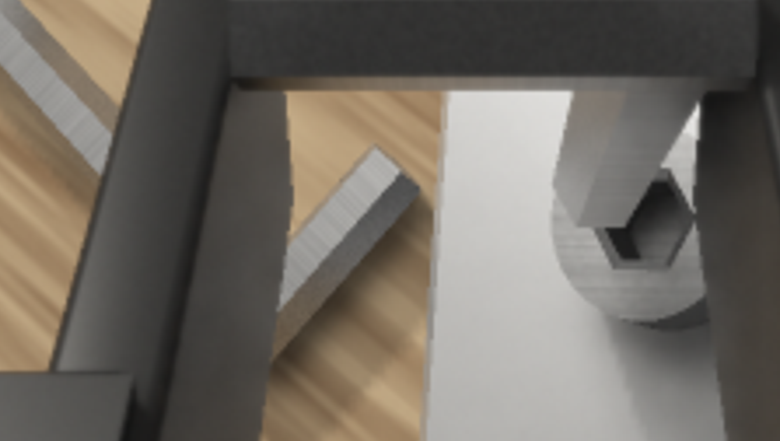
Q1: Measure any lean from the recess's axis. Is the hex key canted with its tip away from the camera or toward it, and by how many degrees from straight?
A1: Tip away from the camera, 20°

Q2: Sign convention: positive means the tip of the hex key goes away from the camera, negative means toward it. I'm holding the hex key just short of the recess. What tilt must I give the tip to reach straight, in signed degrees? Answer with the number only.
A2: -20

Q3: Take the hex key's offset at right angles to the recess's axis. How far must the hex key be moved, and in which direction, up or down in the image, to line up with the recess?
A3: 0.7 mm down

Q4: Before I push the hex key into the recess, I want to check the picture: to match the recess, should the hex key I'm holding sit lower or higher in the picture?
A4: lower

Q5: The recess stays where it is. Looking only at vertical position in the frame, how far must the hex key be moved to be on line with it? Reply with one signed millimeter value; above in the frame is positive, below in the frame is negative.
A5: -0.7 mm
